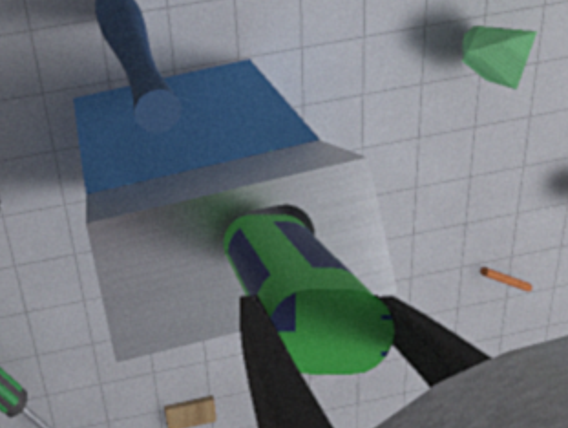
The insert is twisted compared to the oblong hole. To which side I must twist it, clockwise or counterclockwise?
Counterclockwise
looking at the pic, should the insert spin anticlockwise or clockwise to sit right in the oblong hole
anticlockwise
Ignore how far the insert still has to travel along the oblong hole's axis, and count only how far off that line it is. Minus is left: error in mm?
-3.3 mm
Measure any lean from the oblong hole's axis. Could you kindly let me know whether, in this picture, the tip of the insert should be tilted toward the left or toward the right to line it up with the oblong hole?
The tip should be tilted toward the left.
